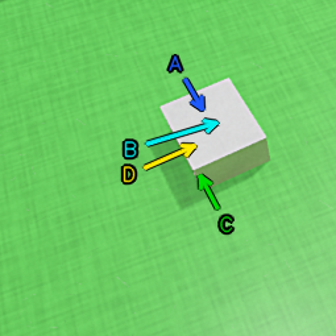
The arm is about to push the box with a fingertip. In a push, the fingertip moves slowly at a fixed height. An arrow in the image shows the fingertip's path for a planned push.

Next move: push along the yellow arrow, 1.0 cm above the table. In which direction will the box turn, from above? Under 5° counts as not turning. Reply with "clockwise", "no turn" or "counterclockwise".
no turn
